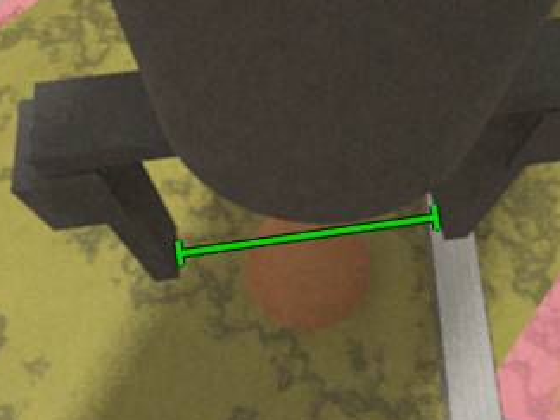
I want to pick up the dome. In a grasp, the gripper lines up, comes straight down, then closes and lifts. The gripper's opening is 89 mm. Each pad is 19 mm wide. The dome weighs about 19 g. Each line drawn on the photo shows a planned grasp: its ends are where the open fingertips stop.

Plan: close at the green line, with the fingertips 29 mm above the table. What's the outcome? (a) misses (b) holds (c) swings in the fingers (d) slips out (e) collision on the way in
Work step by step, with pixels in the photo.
Open fingertips: [179, 253] and [435, 217]
Way in: clear.
Between the pads: nothing. They close 4 mm short of it.
Answer: a
